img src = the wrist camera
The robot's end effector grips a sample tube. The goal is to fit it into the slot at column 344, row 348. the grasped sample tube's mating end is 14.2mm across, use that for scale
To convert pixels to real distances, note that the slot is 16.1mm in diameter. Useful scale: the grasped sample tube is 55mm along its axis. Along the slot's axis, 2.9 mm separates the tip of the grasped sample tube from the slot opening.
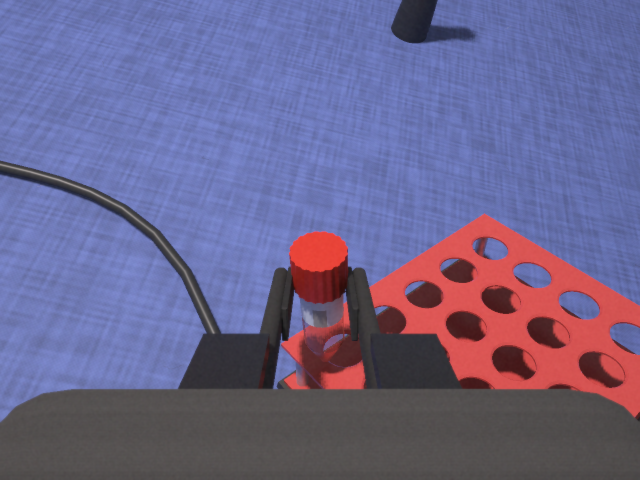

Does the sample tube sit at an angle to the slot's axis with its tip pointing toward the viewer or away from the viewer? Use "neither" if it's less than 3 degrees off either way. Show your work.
If it were straight, the sample tube would be seen about 36° from end-on
It's seen about 35° from end-on
Its rear end leans 36 - 35 = 1° toward the viewer, so its tip points away from the viewer
=> neither
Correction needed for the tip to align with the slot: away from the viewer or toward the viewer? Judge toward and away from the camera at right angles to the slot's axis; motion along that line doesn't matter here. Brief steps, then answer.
Tip at (325, 358), slot at (344, 348)
Gap along the axis ≈ 2.9 mm
Pushed straight in, it lands at (325, 362)
Its miss has a component of 15.5 px toward the viewer
Scale that way ≈ 2.19 px/mm
Offset = 15.5 / 2.19 = 7.1 mm
=> Away
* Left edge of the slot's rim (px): (323, 347)
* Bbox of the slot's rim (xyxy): [323, 331, 365, 365]
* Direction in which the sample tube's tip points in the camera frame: [0.05, 0.74, 0.67]
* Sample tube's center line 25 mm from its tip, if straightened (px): (326, 313)
